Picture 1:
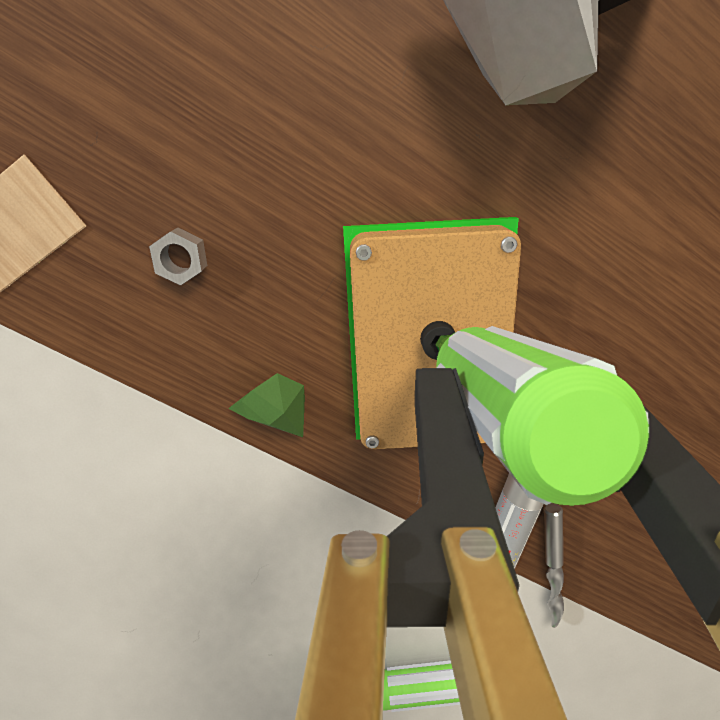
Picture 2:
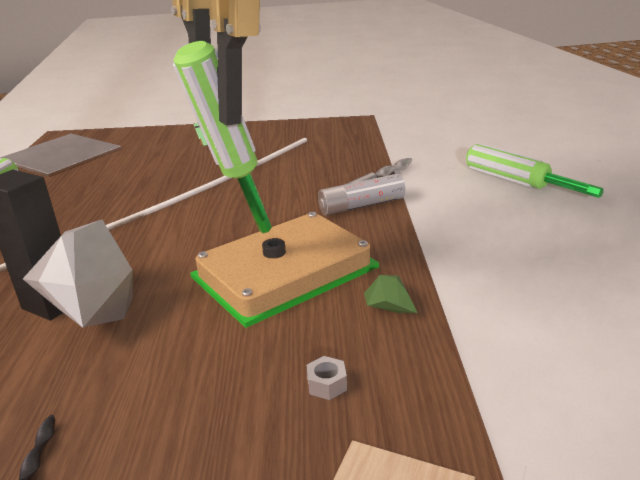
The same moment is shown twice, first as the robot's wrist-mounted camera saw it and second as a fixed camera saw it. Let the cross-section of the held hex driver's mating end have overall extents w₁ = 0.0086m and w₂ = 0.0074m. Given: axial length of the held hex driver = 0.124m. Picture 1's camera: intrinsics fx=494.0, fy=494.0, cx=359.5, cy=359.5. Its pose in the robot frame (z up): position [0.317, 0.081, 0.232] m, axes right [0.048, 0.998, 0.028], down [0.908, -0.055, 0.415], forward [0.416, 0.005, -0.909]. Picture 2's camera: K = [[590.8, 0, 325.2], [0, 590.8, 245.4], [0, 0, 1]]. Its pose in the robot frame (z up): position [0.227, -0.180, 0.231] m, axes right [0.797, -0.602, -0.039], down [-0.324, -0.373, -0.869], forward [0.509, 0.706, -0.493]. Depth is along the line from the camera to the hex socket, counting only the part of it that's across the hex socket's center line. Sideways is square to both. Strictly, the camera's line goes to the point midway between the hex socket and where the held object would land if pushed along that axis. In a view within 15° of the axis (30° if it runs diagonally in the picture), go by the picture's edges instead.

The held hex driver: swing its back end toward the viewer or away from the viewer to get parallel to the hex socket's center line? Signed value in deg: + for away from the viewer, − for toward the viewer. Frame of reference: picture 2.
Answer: +9

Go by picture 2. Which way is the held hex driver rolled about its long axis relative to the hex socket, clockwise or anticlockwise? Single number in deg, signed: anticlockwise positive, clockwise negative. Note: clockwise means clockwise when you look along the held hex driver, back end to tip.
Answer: -2

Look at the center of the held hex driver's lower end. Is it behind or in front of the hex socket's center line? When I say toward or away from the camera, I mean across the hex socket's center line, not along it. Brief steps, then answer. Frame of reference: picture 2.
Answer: Picture 2: tip at [265, 229], hex socket at [273, 243]
Picture 1: tip at [446, 344], hex socket at [440, 344]
Let g be the gap along the axis, d the offset away from picture 2's camera, and s the offset to the right in picture 2
s ≈ -4.0 mm
In picture 2 it looks 9.1 mm out along the axis: 0.88 g + 0.48 d = 9.1
In picture 1 it looks 1.8 mm across the axis (right is positive): 0.6 d - 0.8 s = 1.8
Solving: g = 11.6 mm, d = -2.3 mm
Answer: in front

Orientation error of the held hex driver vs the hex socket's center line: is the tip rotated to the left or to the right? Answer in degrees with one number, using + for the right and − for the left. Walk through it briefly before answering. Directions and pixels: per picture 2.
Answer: Tip at [265, 229]
50 mm back along its center line: [239, 166]
If it were straight, that would be at [258, 156]
The difference has a component of 19.4 px to the left
At about 1.69 px/mm, that's 19.4 / 1.69 = 11.5 mm
Its back end leans asin(11.5 / 50) = 13° that way, so its tip points to the right
Answer: +13

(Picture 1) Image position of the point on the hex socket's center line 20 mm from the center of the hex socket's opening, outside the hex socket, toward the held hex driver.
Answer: [450, 364]

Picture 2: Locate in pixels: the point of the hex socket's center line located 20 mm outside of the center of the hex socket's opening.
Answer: [270, 216]

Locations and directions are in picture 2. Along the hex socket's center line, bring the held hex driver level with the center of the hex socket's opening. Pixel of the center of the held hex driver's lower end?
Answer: [267, 245]

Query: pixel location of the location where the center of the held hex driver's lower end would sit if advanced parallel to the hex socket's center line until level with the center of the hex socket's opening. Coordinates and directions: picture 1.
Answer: [440, 333]
